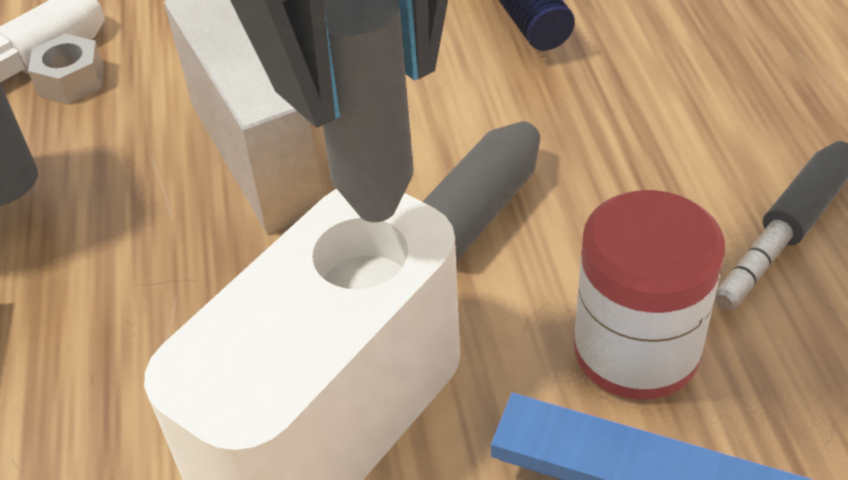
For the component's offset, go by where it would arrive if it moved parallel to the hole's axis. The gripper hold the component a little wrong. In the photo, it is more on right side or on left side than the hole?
Right side
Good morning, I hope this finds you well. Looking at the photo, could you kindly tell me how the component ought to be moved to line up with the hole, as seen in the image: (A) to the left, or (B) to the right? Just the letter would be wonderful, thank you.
A
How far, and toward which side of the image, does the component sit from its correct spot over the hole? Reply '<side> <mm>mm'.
right 4.6mm
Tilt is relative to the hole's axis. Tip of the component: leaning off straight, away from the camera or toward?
Toward
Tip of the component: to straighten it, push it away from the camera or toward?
Away
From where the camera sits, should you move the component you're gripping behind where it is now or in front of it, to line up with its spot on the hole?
In front
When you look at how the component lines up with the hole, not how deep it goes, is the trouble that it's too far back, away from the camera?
Yes
